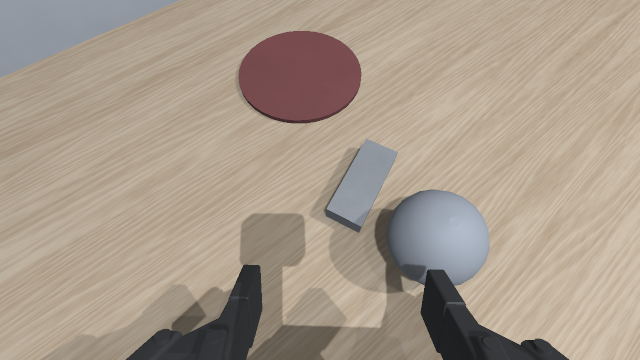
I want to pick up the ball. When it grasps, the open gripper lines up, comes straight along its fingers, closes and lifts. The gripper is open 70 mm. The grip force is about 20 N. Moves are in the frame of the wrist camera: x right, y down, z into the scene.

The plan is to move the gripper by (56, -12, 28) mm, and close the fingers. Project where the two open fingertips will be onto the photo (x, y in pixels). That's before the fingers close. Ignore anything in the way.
(378, 245) and (510, 248)

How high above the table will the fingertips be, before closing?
29 mm

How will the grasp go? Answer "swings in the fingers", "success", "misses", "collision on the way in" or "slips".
success

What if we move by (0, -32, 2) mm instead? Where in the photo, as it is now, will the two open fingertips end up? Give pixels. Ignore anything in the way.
(262, 214) and (421, 217)
